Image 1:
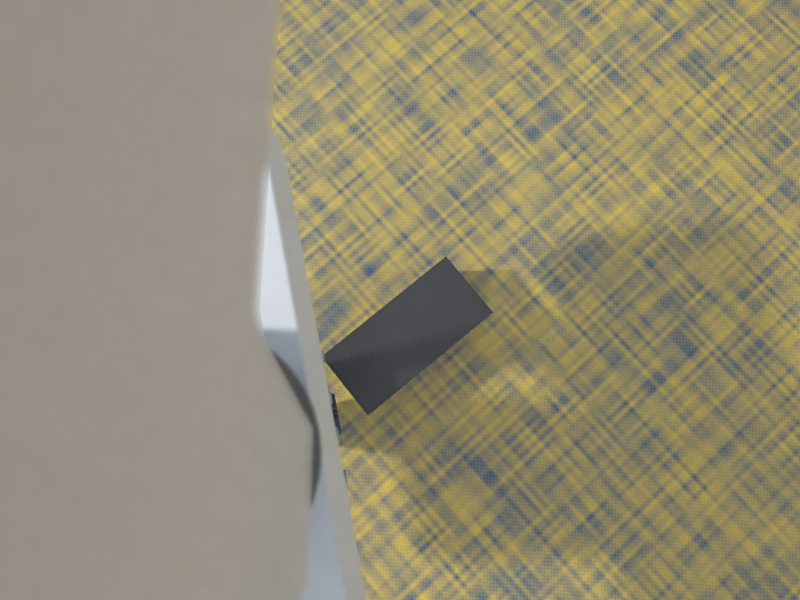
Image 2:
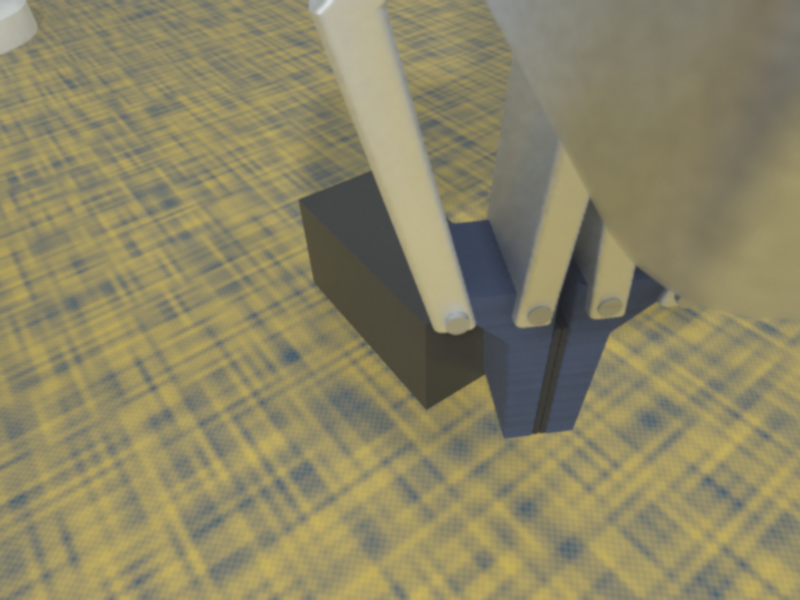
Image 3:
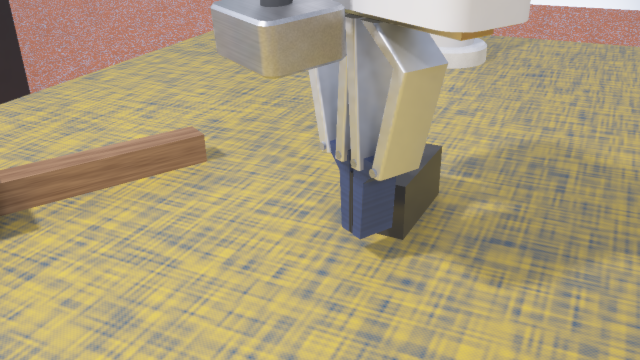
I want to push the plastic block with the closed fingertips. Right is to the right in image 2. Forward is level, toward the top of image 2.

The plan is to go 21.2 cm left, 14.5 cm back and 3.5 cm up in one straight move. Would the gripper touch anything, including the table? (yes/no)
no
